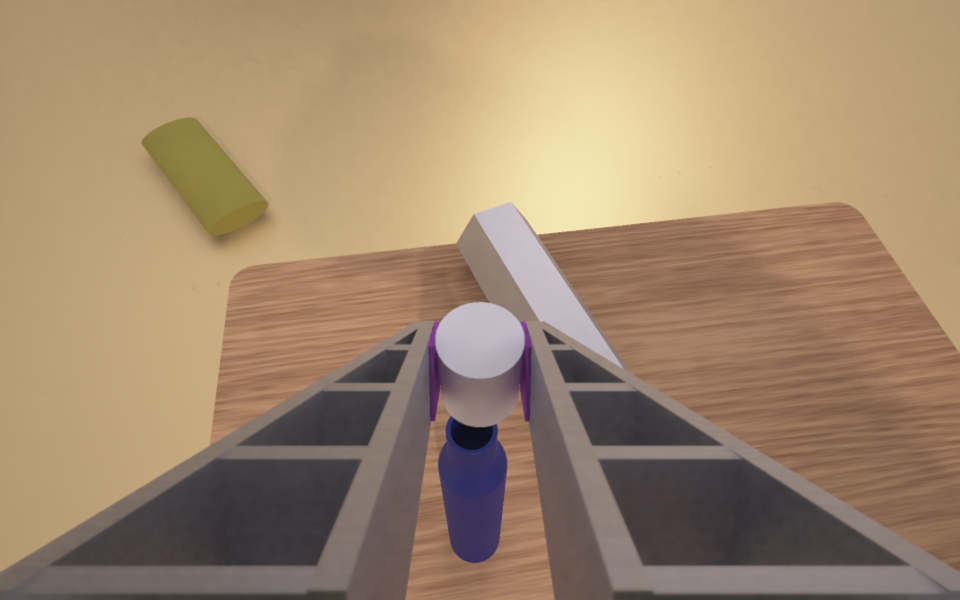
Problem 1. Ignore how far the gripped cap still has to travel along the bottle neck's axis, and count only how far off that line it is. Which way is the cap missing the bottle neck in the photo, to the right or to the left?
It's missing it to the right.

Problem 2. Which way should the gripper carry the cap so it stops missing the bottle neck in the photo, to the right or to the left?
It should carry it to the left.

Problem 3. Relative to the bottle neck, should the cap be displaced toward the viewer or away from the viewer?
Toward the viewer

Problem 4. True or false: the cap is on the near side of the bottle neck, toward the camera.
False
